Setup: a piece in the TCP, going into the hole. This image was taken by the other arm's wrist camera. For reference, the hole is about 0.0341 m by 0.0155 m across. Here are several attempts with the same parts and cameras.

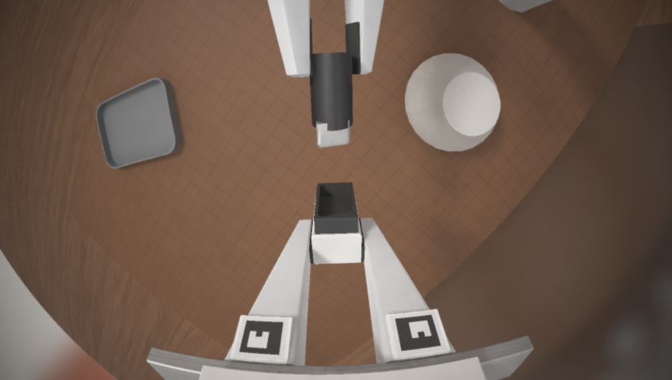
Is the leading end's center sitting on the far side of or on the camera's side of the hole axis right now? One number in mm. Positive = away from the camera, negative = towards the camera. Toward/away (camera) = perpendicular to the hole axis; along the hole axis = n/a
4.8
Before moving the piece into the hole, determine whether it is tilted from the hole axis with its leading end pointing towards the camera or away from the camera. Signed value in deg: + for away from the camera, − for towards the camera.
2

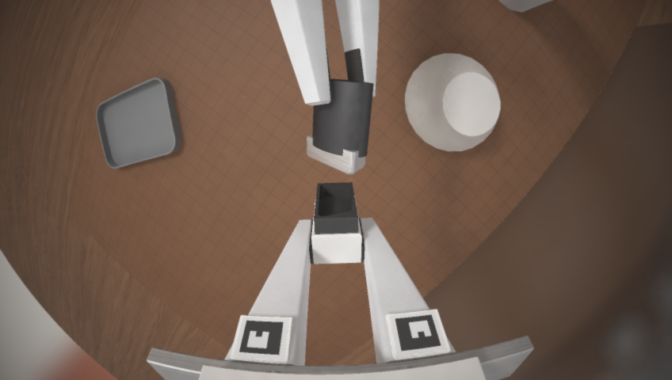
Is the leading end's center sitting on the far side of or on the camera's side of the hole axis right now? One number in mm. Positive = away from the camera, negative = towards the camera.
3.8
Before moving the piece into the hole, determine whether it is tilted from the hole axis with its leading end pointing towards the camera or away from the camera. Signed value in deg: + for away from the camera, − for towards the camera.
0

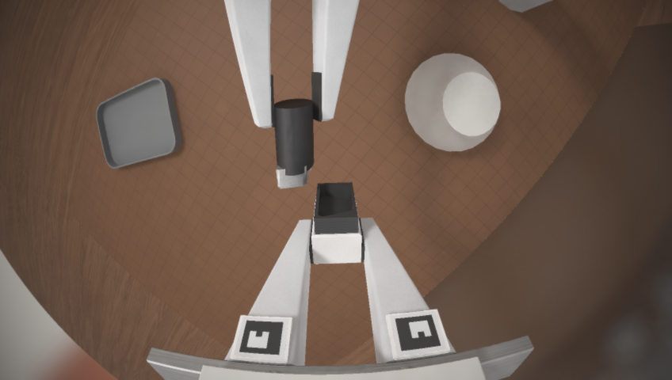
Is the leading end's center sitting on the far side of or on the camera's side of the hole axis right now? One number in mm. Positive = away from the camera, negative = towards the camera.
15.5
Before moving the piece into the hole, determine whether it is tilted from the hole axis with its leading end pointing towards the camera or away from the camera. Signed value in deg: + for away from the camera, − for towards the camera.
2

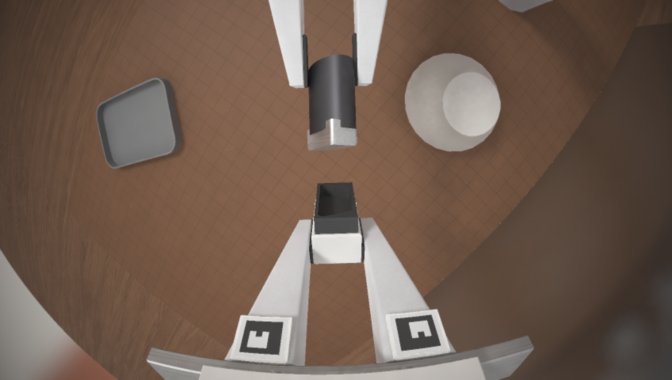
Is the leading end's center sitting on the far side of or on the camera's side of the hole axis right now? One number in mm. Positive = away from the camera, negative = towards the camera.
-0.6
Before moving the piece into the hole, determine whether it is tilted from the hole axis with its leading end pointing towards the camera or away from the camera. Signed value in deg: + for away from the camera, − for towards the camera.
-21

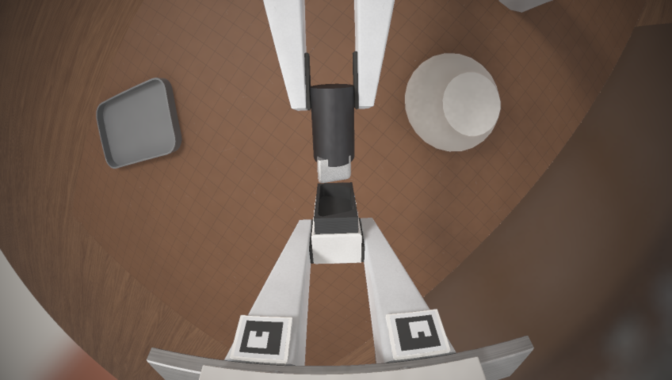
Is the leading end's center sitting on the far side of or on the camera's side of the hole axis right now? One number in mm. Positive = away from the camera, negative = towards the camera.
0.0
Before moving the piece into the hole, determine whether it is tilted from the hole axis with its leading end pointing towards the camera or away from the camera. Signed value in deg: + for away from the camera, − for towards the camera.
0

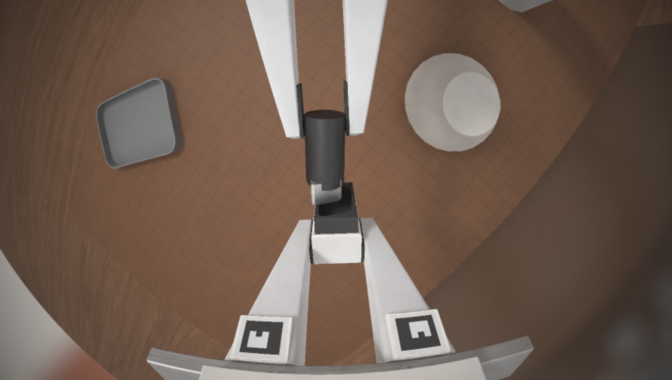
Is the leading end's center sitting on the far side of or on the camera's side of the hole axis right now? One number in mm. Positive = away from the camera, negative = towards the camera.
4.8
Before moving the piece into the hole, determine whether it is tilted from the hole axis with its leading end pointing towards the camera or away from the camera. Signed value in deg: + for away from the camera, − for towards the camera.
-1

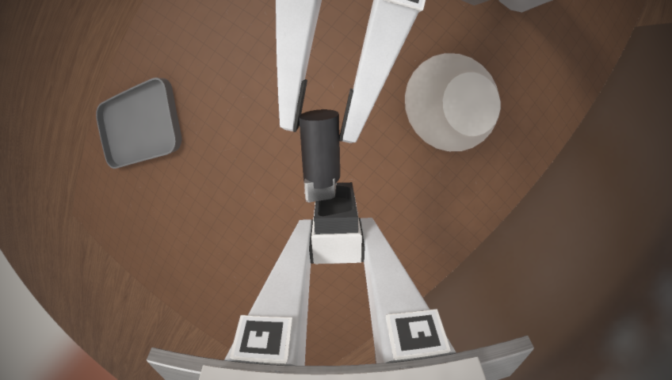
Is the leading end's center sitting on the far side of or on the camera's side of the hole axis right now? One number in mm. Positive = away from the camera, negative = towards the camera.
10.0
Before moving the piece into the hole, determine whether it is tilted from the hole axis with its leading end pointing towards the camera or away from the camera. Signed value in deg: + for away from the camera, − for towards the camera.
0

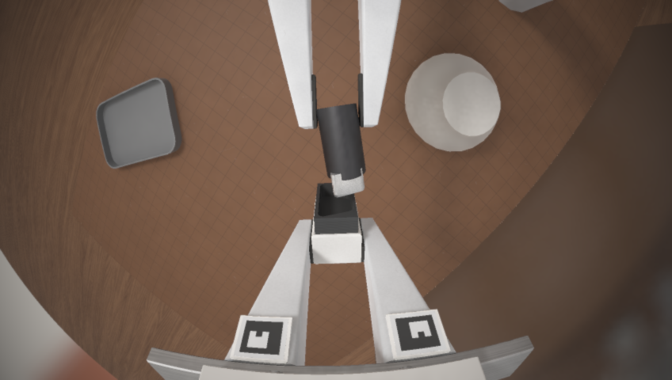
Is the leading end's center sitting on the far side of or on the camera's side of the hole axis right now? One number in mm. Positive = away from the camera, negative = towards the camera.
2.1
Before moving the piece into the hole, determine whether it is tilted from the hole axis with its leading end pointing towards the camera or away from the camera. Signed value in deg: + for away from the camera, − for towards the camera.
-8
